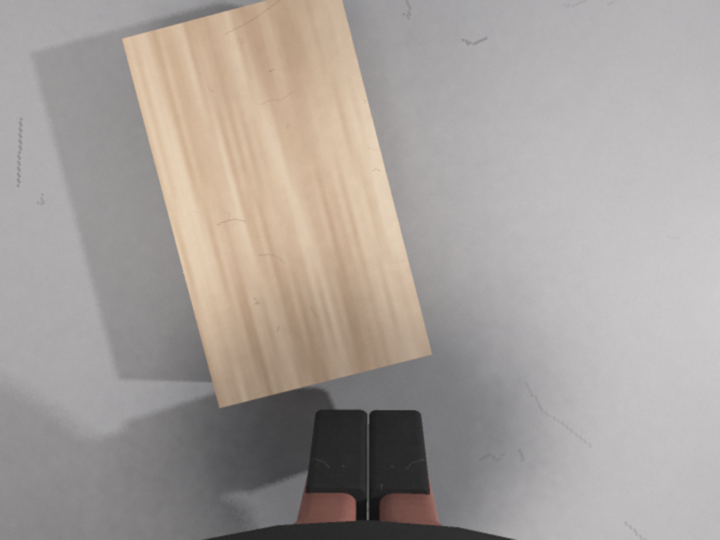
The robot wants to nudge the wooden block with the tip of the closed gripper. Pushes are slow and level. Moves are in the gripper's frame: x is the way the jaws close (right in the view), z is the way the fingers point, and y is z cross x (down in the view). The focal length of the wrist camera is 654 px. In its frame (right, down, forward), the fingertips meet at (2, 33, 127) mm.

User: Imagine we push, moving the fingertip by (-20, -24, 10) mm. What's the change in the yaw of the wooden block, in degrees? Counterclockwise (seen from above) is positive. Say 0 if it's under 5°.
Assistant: -18

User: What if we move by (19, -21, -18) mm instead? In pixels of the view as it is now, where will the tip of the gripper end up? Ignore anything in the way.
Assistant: (490, 412)
